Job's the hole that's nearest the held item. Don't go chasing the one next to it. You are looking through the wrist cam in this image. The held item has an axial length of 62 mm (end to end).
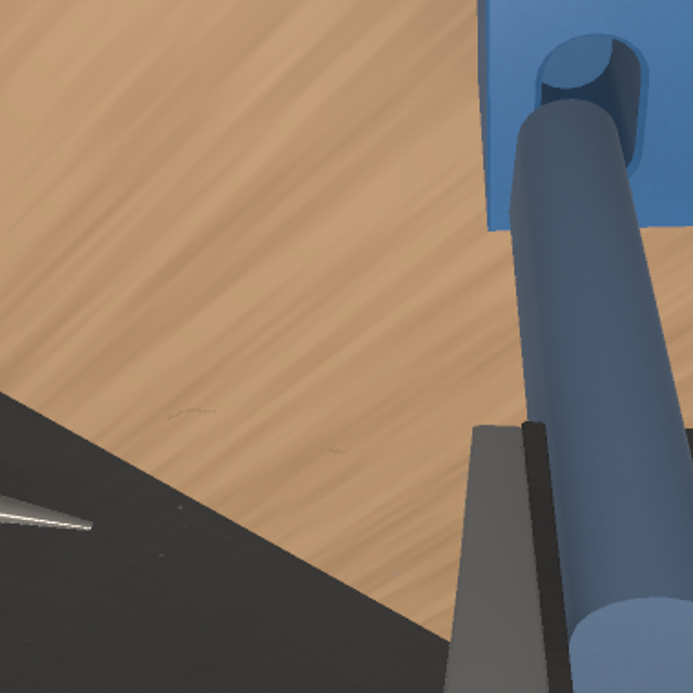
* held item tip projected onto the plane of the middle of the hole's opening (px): [553, 125]

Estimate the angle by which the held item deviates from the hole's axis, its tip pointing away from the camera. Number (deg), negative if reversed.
0
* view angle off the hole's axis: 36°
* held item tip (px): [561, 177]
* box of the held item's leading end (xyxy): [509, 99, 617, 247]
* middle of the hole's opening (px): [589, 118]

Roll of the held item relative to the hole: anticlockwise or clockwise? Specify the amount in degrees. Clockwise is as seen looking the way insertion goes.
5° clockwise

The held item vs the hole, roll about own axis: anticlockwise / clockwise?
clockwise

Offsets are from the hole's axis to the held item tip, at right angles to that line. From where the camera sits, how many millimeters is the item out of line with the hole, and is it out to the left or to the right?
4.5 mm, to the left

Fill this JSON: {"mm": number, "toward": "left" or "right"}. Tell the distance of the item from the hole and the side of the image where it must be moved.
{"mm": 4.5, "toward": "right"}

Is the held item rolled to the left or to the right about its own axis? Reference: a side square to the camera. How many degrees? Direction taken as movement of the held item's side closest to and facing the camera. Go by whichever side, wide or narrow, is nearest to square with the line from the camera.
13° right
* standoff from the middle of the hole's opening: 10.5 mm
